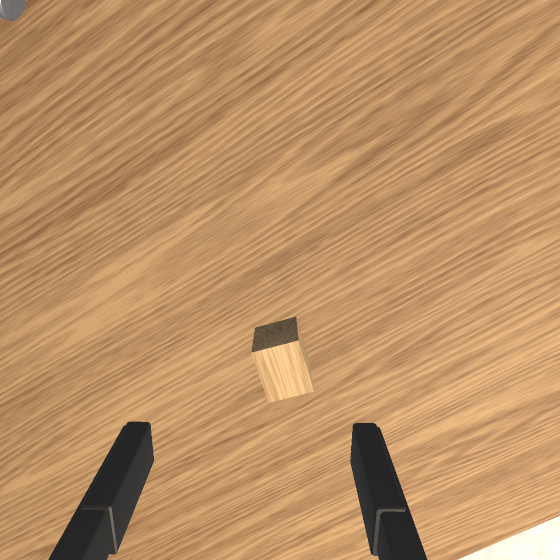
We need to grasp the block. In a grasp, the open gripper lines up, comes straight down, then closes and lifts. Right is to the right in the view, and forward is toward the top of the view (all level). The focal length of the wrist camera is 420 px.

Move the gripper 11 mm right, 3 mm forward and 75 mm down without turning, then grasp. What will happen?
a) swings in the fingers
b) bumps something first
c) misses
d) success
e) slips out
c

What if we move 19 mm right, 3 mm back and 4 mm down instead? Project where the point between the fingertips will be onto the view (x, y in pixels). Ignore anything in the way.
(300, 442)

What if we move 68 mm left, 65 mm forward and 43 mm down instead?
(102, 254)

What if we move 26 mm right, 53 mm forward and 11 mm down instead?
(318, 305)

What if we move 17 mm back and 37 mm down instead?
(257, 421)

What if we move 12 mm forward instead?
(251, 417)

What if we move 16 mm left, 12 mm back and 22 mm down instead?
(219, 432)

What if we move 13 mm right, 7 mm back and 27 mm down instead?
(284, 415)

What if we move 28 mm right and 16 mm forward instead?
(325, 407)
